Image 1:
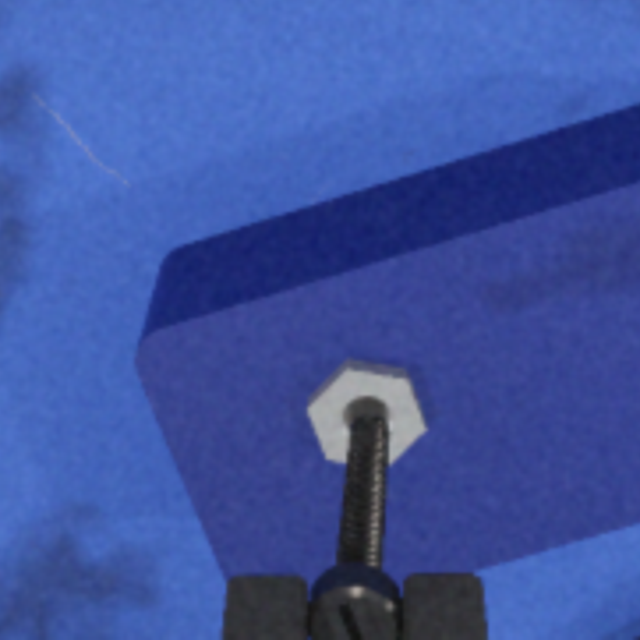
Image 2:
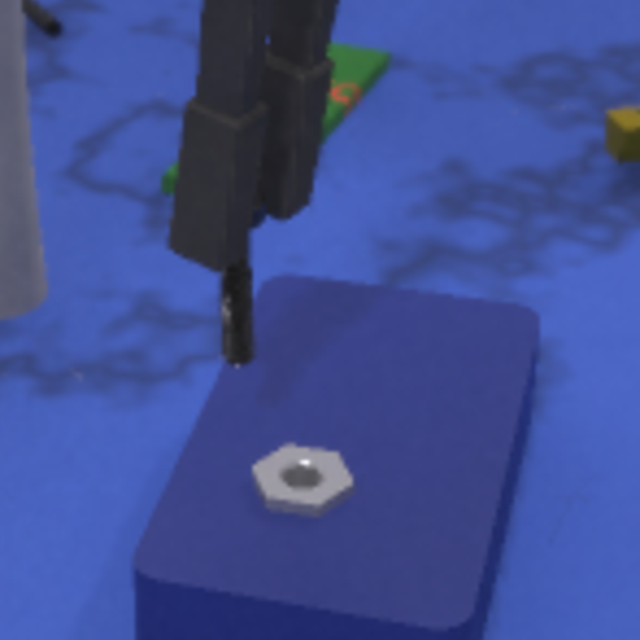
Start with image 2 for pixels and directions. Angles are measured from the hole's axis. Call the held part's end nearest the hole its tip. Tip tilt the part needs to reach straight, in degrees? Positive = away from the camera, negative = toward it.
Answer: -3°
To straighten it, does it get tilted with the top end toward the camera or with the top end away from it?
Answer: Top away
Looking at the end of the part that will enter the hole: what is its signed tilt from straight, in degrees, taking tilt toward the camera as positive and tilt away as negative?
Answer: -3°
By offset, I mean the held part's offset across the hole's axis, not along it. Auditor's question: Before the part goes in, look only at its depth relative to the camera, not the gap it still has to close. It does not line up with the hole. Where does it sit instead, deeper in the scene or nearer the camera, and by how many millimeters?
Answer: Deeper in the scene, 5.2 mm
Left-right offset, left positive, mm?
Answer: 8.0 mm
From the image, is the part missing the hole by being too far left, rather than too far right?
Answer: Yes
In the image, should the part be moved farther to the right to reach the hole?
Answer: Yes
